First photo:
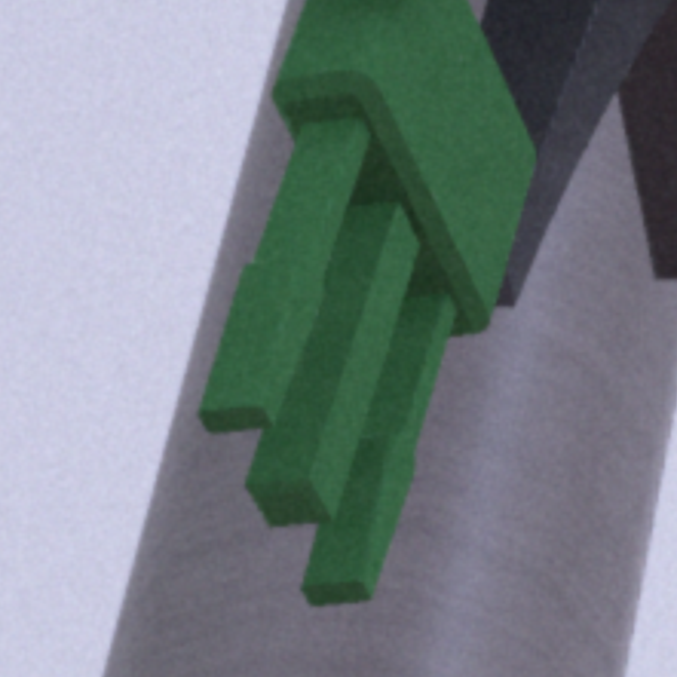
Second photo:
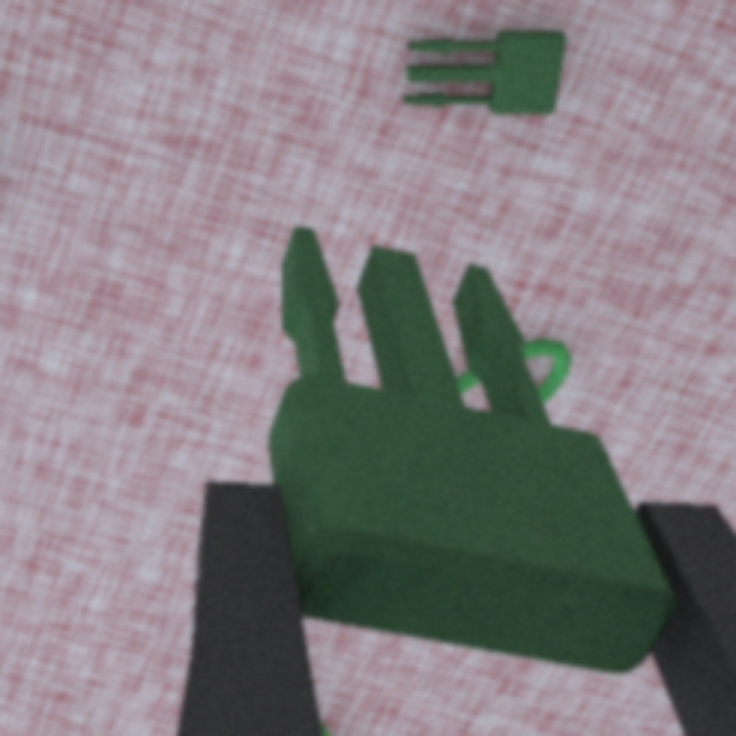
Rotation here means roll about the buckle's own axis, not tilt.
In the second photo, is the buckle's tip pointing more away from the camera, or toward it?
Away

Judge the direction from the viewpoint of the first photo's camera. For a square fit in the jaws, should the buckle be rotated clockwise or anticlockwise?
Clockwise
